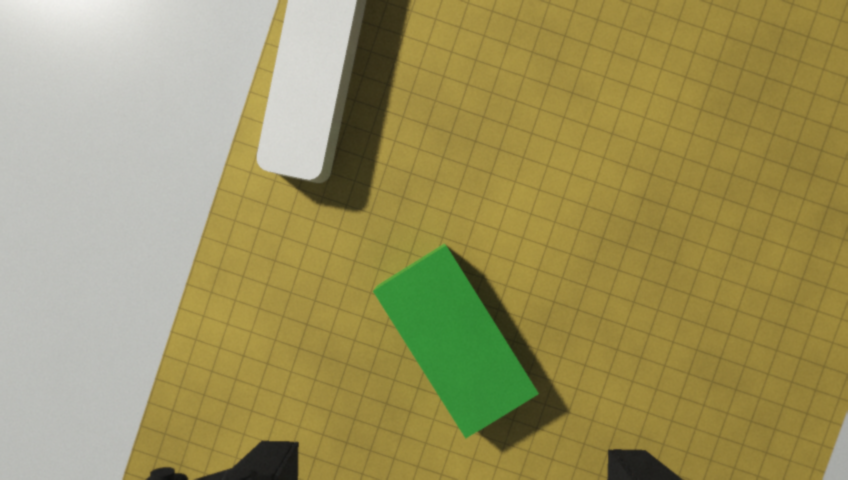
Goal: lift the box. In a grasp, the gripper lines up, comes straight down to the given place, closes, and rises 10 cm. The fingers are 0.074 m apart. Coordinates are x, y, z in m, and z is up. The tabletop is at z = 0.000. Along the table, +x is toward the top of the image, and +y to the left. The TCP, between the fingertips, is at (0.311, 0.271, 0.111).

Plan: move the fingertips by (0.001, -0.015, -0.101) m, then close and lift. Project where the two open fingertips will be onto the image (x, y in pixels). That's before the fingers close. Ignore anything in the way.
(387, 362) and (568, 366)

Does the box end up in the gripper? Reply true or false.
true

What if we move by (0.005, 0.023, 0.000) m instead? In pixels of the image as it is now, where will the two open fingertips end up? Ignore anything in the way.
(203, 445) and (512, 452)

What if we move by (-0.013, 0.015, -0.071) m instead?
(298, 421) and (504, 426)

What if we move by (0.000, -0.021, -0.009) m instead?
(387, 453) and (678, 460)

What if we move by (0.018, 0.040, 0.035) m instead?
(33, 447) and (446, 457)
